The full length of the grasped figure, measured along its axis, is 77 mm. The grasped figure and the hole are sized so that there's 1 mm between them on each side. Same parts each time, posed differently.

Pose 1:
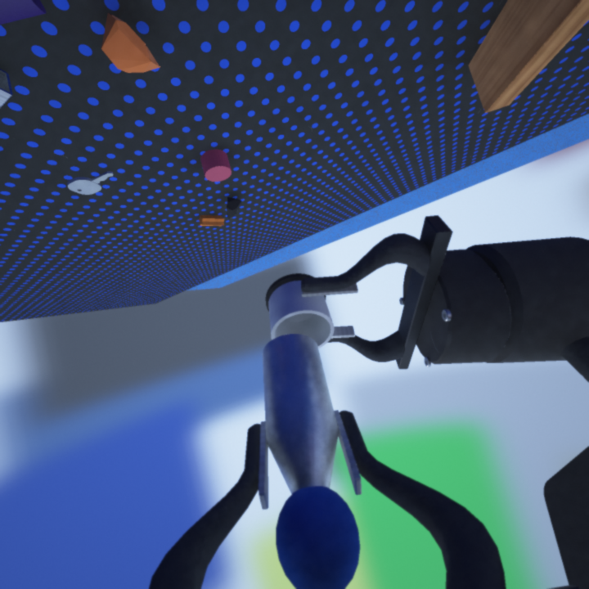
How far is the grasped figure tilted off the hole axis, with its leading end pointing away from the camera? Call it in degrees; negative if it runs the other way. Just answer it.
0

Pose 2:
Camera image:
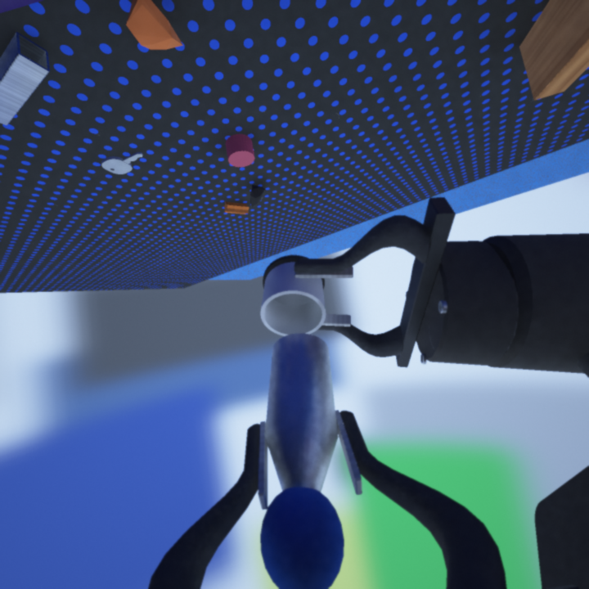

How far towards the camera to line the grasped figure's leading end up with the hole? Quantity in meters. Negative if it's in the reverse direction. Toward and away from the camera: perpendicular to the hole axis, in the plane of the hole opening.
0.010

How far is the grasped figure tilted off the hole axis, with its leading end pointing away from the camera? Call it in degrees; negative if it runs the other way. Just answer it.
0

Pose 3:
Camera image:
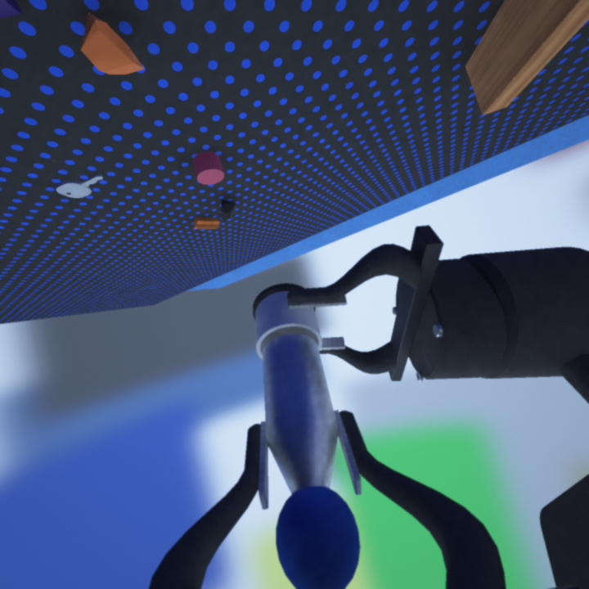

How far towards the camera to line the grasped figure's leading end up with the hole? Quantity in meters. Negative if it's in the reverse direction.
0.000

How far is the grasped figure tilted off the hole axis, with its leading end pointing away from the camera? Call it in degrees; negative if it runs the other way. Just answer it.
0

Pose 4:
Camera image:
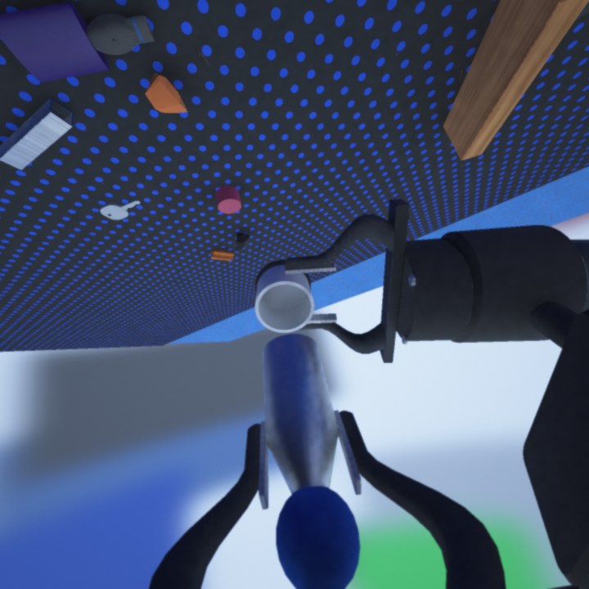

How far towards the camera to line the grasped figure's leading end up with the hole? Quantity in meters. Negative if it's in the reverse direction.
0.010

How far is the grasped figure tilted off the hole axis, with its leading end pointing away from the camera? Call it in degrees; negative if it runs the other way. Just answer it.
-13

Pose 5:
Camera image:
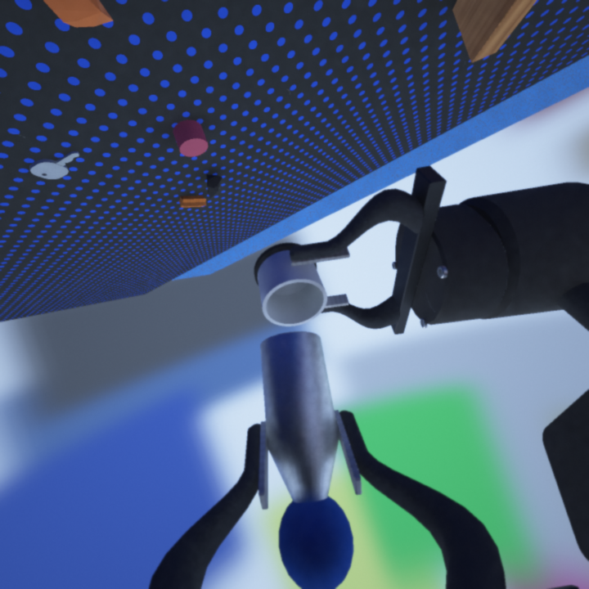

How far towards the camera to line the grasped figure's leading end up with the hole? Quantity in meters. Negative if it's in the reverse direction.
0.002

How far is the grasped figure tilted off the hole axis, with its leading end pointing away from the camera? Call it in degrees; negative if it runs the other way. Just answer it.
-17

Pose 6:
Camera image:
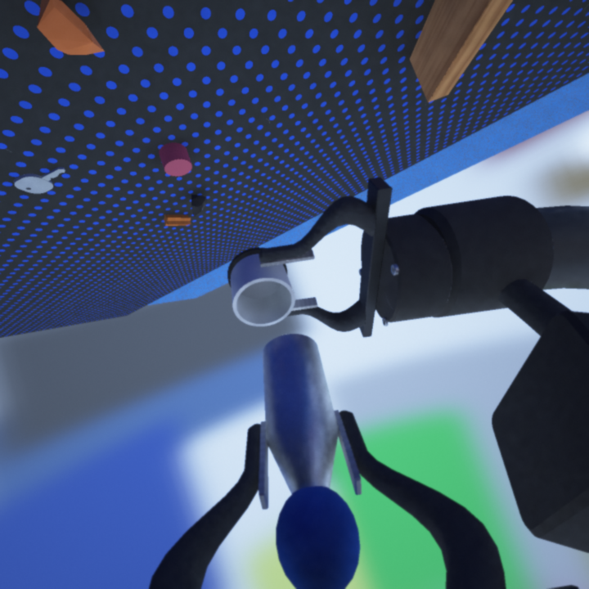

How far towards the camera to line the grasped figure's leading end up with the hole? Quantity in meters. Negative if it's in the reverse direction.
0.013

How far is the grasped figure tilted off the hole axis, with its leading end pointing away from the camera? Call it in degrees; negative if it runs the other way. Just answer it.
0

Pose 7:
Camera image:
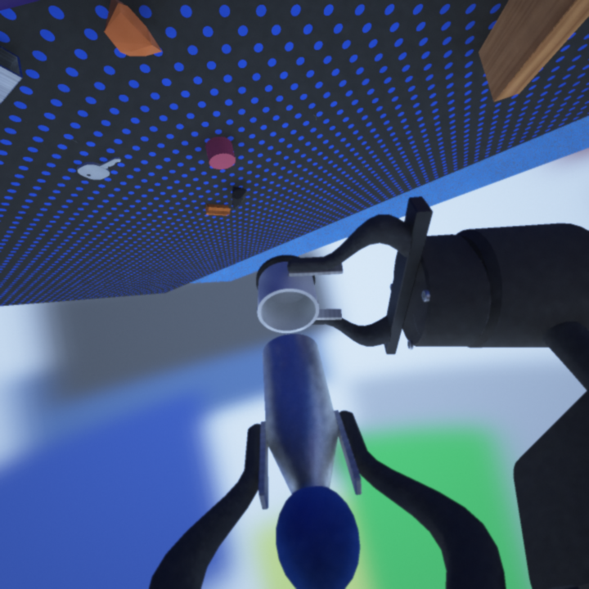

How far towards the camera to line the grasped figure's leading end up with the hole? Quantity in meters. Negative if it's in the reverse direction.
0.006

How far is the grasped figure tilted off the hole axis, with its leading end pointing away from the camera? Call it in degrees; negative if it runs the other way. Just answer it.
1

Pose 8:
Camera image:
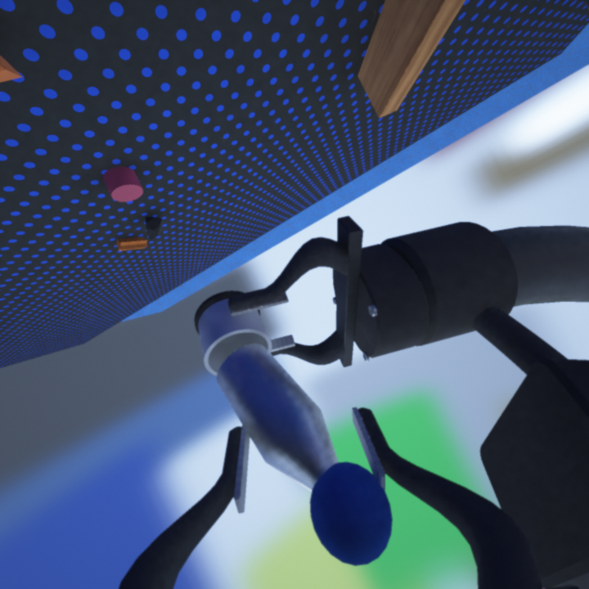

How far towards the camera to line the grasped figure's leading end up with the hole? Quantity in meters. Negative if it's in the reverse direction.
0.003

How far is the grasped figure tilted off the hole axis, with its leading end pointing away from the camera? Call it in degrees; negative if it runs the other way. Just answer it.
1
